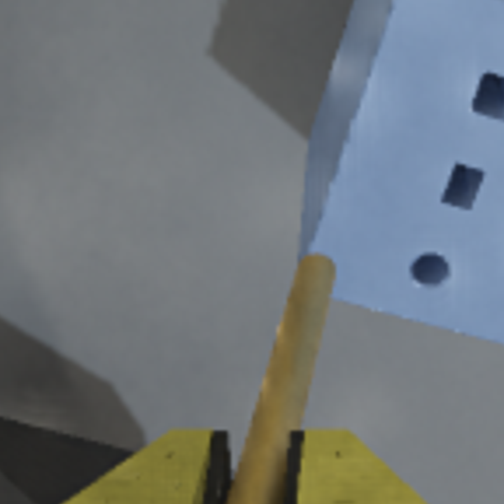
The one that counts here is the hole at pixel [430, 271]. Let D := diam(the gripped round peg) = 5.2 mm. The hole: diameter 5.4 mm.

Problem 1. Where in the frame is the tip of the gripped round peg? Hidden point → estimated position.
(317, 268)
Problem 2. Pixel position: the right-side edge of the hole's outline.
(448, 270)
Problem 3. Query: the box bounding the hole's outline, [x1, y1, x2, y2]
[411, 254, 448, 287]
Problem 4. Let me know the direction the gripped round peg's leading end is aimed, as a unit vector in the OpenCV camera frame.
[0.08, -0.36, 0.93]
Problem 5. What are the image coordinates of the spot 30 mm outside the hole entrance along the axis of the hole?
(442, 387)
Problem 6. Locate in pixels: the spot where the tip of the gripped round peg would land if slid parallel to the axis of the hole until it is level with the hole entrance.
(320, 213)
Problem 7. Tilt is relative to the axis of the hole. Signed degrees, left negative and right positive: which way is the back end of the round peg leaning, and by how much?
-5°
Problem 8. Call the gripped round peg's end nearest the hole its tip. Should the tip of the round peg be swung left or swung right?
It should be swung left.
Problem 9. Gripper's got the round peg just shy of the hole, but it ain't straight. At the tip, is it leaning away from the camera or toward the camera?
Away
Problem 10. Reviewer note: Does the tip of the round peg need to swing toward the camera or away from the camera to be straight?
The tip needs to swing 5° toward the camera.
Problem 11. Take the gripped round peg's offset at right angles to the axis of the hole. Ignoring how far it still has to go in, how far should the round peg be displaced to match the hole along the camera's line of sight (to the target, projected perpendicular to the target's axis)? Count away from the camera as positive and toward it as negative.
+9.9 mm
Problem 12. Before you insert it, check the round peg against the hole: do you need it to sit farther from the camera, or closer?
Farther
